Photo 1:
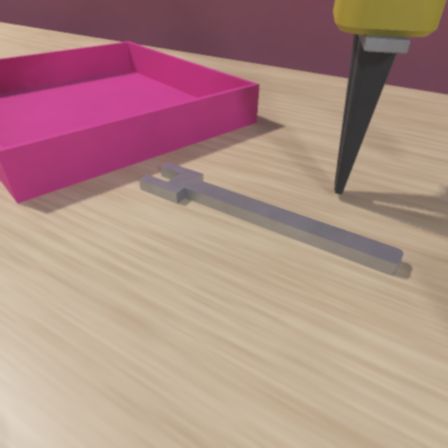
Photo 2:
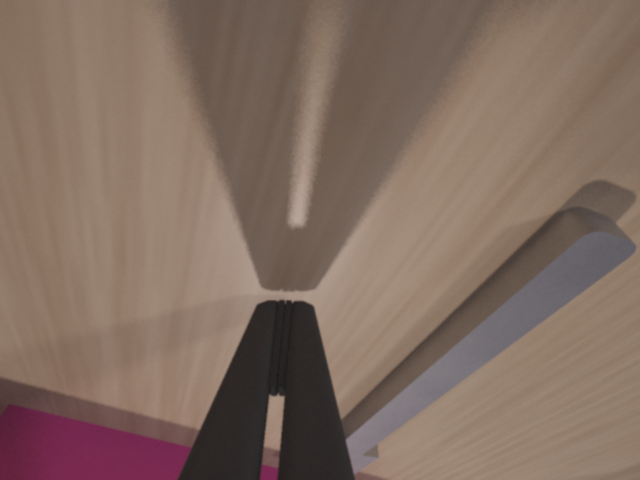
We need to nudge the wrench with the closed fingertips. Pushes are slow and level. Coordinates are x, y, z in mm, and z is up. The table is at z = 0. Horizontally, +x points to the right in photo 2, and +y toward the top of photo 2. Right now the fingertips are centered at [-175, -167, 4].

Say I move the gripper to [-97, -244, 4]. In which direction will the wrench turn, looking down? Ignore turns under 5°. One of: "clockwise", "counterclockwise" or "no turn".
clockwise
